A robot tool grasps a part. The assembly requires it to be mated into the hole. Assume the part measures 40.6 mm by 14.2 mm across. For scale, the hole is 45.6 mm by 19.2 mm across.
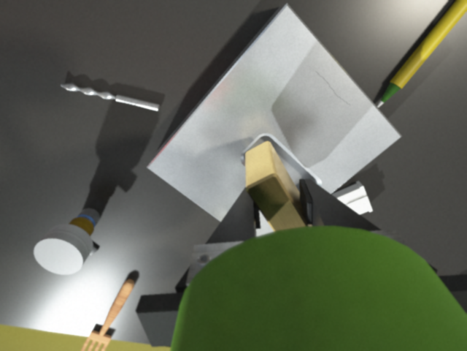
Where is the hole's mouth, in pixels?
(281, 172)
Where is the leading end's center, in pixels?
(274, 177)
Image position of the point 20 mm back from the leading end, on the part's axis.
(279, 198)
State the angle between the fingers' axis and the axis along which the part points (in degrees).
0
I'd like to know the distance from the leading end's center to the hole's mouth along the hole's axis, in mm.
10.5
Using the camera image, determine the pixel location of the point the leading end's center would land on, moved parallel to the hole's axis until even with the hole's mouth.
(272, 168)
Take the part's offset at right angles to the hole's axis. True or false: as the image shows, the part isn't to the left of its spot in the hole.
False
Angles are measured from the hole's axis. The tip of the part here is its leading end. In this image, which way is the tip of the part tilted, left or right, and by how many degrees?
Right, 2 degrees
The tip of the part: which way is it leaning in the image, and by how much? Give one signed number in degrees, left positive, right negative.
-2°
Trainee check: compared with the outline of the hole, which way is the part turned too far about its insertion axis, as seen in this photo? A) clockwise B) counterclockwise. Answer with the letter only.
A
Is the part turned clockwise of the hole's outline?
Yes.
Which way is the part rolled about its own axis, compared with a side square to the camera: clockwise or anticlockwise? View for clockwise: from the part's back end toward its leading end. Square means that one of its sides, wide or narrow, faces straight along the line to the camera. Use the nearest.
anticlockwise
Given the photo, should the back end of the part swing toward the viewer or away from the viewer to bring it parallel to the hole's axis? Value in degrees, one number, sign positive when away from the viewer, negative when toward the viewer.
-1
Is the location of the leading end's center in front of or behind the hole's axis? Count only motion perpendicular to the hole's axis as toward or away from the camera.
in front
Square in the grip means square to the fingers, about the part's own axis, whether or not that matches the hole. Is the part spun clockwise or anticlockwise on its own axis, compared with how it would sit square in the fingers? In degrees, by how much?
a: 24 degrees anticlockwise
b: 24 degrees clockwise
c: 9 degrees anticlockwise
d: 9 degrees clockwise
a
